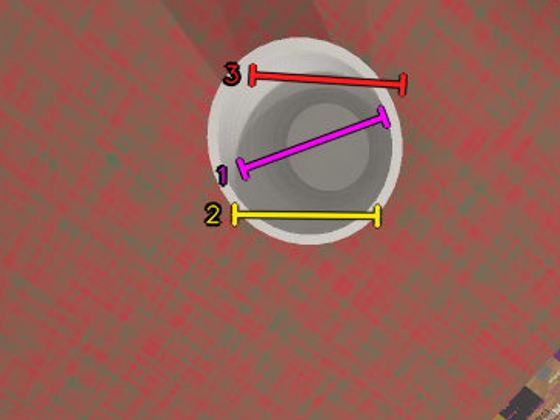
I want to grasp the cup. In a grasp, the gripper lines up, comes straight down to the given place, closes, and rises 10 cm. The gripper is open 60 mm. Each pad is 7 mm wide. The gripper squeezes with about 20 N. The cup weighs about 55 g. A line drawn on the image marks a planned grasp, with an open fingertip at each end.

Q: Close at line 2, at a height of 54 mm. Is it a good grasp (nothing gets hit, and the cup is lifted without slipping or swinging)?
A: No.
